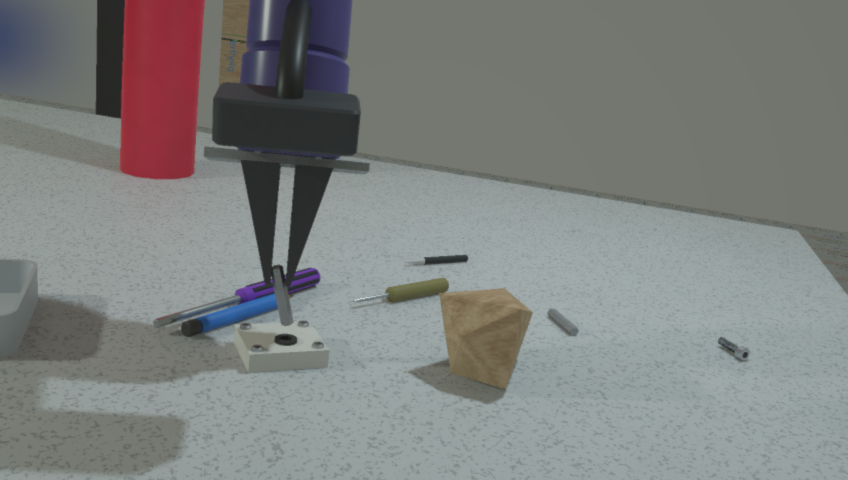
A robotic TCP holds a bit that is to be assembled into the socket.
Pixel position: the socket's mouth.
[286, 338]
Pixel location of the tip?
[287, 324]
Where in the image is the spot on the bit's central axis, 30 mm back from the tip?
[278, 276]
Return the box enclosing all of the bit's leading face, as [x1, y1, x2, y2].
[282, 321, 292, 326]
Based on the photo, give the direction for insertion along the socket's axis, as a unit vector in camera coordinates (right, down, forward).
[-0.12, 0.95, 0.28]
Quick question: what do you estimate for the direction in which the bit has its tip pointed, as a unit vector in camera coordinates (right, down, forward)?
[0.13, 0.94, 0.30]
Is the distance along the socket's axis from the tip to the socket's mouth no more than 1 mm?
no
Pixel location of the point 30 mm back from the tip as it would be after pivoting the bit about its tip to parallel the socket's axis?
[291, 276]
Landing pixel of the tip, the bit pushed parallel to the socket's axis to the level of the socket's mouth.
[286, 337]
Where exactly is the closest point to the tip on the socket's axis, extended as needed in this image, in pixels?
[287, 325]
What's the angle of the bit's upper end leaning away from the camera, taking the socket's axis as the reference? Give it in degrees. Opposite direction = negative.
0
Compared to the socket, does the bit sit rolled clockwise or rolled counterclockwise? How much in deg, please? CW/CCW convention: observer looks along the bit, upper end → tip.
Hard to tell from this view: somewhere between 42 deg clockwise and 6 deg clockwise. I'd look again from closer, or from another side.
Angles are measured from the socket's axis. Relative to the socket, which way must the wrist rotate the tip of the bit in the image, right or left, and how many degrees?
Left, 14 degrees
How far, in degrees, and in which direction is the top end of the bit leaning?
14° to the left
